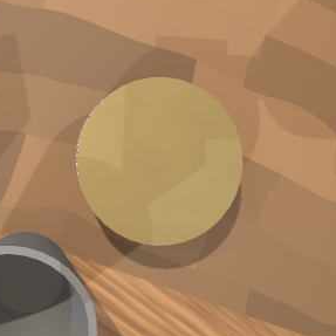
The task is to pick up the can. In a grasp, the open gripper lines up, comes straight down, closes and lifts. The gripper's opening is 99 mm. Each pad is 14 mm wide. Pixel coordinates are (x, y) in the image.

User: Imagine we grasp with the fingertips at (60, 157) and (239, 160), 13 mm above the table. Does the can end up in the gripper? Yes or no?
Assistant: Yes
